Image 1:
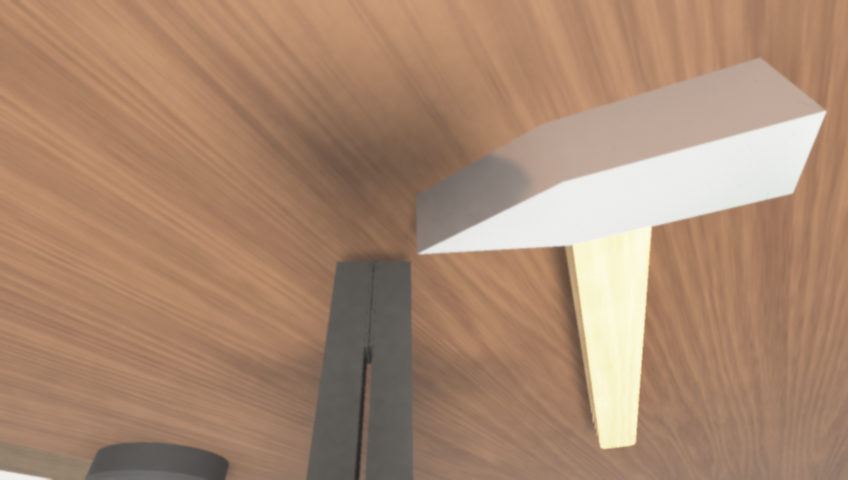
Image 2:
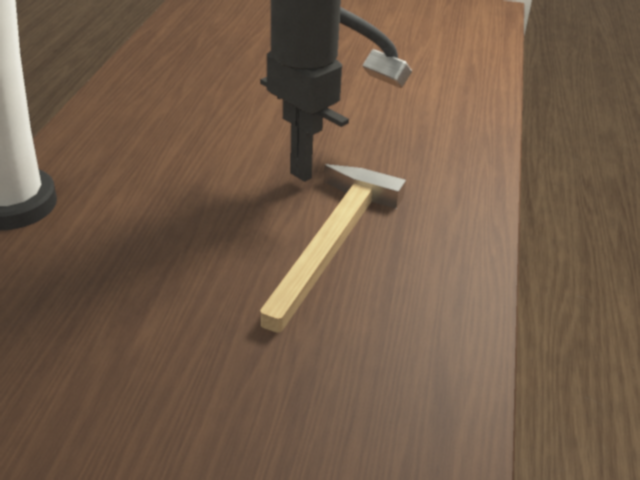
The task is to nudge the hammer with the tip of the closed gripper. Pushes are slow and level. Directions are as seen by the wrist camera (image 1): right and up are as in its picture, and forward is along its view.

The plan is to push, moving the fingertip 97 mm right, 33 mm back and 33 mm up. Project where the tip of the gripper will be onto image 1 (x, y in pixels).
[763, 143]

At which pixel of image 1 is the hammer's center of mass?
[613, 213]

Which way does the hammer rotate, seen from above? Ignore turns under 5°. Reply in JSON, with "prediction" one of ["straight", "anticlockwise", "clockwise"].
{"prediction": "clockwise"}

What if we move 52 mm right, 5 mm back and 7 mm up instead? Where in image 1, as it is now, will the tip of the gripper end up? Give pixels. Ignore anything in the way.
[542, 248]
